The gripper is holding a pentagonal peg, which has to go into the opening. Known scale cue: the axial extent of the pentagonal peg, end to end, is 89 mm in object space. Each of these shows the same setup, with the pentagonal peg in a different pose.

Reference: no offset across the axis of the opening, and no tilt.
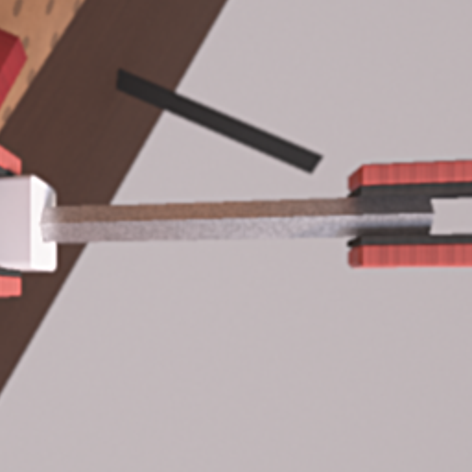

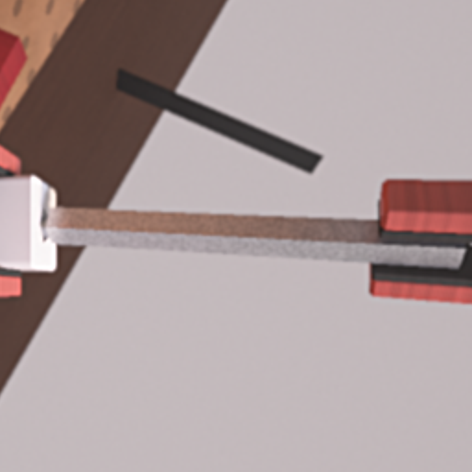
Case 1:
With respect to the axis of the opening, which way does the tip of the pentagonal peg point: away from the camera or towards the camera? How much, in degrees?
away, 9°
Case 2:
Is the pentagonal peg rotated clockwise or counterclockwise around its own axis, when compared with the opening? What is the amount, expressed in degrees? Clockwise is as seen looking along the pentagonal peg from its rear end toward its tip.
counterclockwise, 15°
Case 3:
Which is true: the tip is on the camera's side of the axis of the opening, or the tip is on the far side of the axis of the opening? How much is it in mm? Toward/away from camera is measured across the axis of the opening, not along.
camera's side, 1.8 mm
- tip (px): x=53, y=224
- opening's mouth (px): x=44, y=225
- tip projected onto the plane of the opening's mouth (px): x=42, y=225

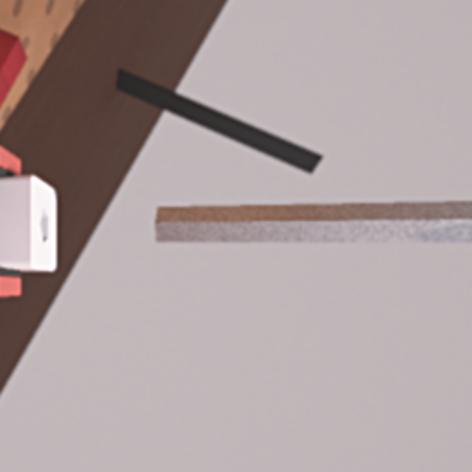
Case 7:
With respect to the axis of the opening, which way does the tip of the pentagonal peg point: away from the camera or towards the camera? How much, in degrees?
away, 5°
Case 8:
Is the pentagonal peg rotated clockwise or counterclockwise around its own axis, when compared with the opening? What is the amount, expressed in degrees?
clockwise, 2°
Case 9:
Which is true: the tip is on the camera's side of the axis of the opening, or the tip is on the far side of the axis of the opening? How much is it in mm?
far side, 4.7 mm
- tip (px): x=157, y=225
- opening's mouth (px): x=44, y=225
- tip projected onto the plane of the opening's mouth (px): x=49, y=228

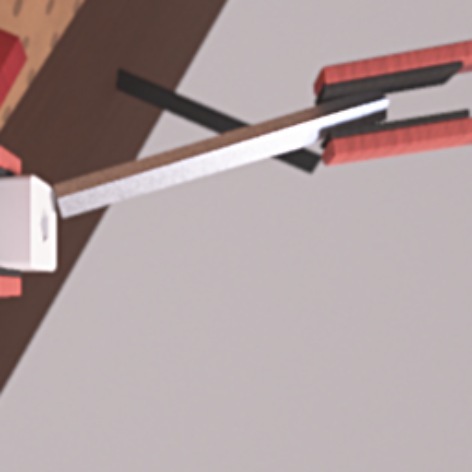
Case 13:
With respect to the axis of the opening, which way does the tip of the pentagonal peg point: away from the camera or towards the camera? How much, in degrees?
towards, 13°
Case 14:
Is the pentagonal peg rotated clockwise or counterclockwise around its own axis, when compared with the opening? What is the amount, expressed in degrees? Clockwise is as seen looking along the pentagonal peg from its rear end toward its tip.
clockwise, 1°
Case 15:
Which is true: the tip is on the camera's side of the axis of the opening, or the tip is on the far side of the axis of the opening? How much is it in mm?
far side, 8.8 mm
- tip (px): x=58, y=202
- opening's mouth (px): x=44, y=225
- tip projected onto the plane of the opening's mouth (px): x=52, y=202

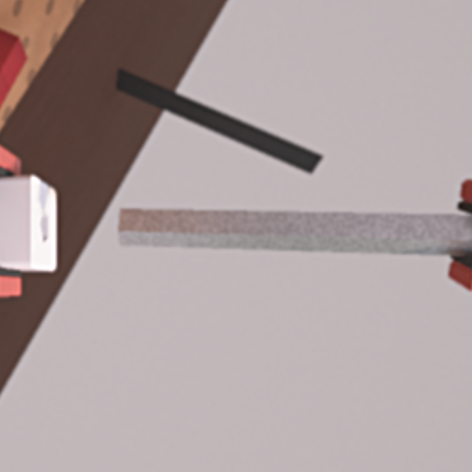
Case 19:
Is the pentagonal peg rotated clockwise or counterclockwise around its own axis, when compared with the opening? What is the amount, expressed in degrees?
counterclockwise, 22°
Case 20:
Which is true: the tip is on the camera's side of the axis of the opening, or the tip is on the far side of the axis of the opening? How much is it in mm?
camera's side, 6.9 mm
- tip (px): x=120, y=225
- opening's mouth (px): x=44, y=225
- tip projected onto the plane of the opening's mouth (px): x=37, y=227

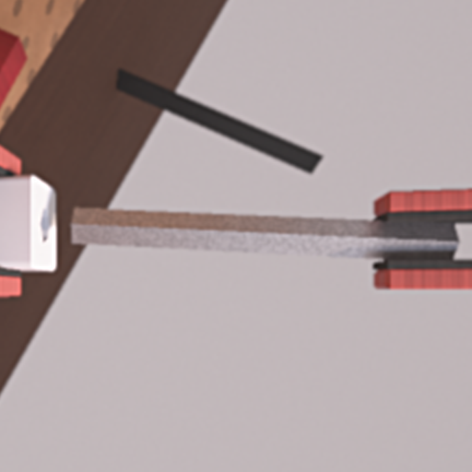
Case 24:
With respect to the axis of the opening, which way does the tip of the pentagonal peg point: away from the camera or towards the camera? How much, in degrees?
towards, 2°
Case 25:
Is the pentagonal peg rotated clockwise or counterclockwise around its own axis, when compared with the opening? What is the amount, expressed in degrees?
0°
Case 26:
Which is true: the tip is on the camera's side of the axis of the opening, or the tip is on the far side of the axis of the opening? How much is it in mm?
far side, 2.0 mm
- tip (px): x=74, y=226
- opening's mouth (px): x=44, y=225
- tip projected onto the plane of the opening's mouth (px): x=46, y=226

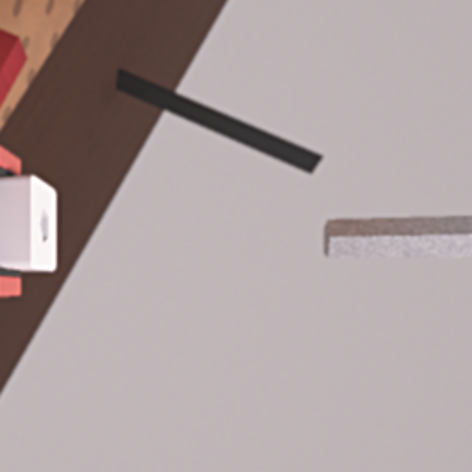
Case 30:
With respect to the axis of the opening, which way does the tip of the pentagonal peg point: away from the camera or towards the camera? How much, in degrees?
0°
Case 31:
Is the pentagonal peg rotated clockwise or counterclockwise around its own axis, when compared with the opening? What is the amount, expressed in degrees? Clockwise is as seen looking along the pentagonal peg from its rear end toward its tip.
clockwise, 1°
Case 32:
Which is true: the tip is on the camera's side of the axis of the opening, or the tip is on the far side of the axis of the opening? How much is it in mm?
far side, 1.2 mm
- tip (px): x=326, y=239
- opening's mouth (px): x=44, y=225
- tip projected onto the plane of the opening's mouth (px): x=46, y=244

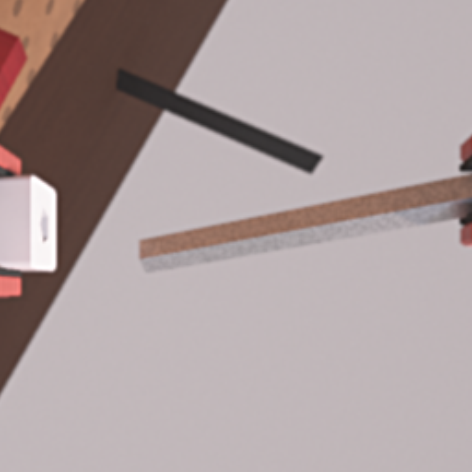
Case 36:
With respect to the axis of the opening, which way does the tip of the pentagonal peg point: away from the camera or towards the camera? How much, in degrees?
away, 11°
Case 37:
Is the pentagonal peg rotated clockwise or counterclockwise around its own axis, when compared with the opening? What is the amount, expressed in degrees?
counterclockwise, 14°
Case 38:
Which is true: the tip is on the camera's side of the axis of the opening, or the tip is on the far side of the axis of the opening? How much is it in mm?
far side, 10.7 mm
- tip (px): x=144, y=255
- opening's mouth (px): x=44, y=225
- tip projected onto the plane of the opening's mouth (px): x=55, y=256
